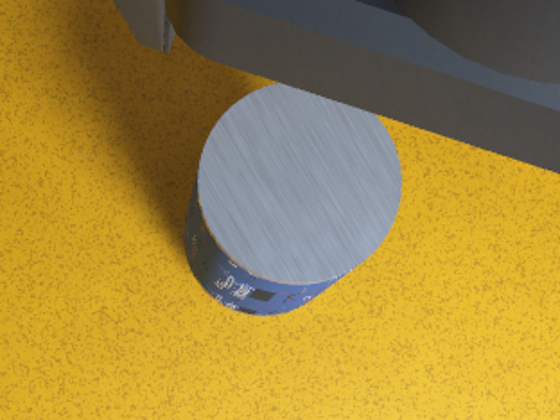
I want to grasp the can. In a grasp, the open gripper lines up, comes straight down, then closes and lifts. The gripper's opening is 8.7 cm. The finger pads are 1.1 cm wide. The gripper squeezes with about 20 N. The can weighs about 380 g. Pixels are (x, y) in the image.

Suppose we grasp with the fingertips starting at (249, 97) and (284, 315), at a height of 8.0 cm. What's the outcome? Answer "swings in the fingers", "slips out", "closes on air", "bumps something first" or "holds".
holds
